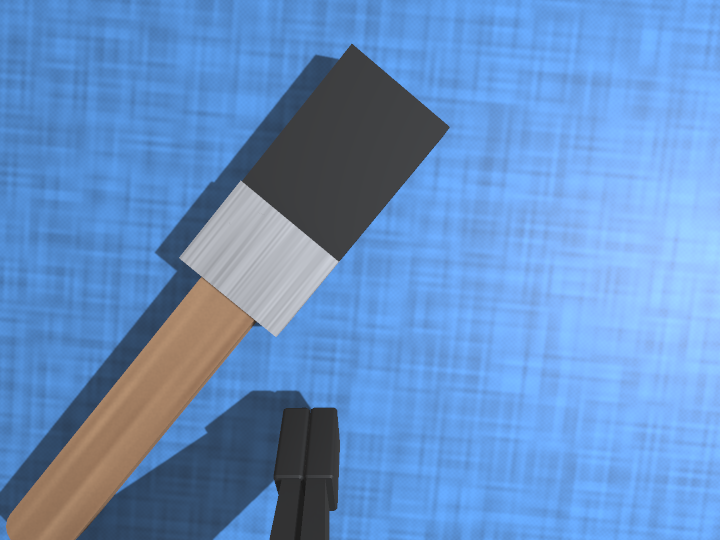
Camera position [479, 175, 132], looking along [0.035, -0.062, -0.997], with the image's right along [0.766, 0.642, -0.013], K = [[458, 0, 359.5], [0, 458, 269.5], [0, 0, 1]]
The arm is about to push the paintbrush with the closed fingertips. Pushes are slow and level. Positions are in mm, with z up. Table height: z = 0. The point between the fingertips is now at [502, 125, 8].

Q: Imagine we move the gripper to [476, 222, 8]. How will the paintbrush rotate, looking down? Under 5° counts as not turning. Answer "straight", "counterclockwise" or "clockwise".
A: straight
